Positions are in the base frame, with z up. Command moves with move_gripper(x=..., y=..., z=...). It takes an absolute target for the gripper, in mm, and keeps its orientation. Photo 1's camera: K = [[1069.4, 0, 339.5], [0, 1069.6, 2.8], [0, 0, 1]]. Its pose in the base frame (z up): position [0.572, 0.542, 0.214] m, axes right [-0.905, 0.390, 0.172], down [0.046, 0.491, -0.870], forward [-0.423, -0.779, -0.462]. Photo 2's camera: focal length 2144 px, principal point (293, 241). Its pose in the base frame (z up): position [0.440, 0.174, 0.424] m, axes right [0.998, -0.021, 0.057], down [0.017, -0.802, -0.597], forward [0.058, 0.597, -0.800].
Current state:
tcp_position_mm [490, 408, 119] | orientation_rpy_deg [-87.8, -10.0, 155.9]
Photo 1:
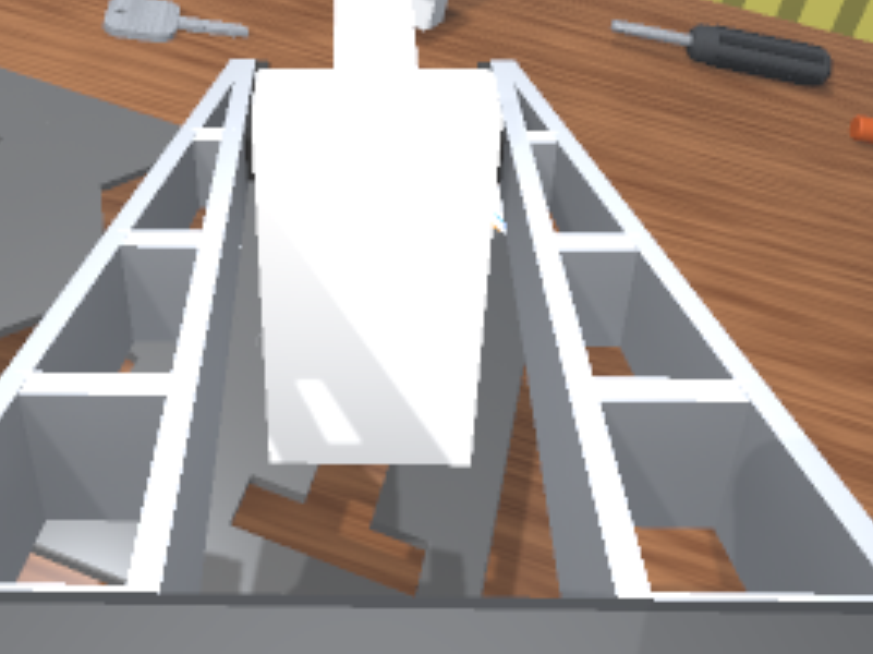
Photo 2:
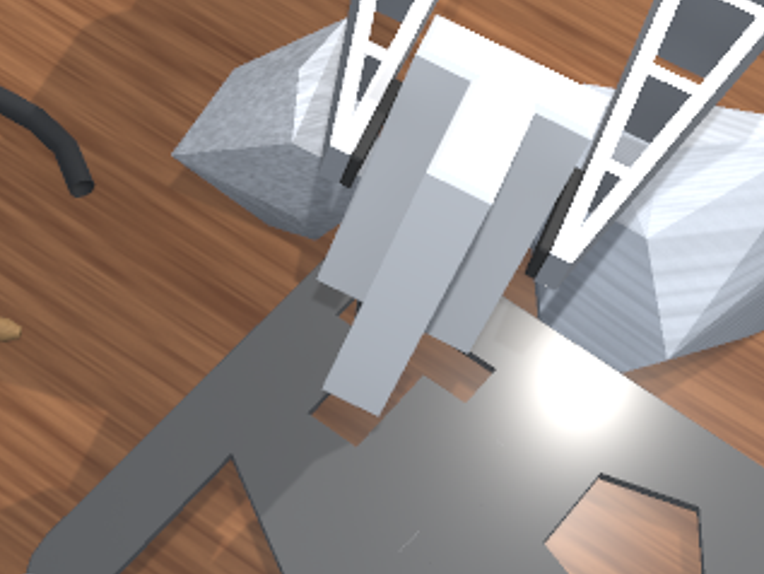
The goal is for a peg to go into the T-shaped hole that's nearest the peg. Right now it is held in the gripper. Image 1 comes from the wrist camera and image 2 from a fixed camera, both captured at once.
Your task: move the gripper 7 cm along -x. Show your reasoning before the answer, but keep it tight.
Now at [490, 408, 119]
Move by [-70, 0, 0]
x: 490 - 70 = 420
y: 408 + 0 = 408
z: 119 + 0 = 119
Answer: move_gripper(x=420, y=408, z=119)

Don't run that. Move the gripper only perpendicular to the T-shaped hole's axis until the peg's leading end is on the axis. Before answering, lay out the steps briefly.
Now at [490, 408, 119]
Move by [3, 5, 0]
x: 490 + 3 = 493
y: 408 + 5 = 413
z: 119 + 0 = 119
Answer: move_gripper(x=493, y=413, z=119)

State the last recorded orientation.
[-87.8, -10.0, 155.9]
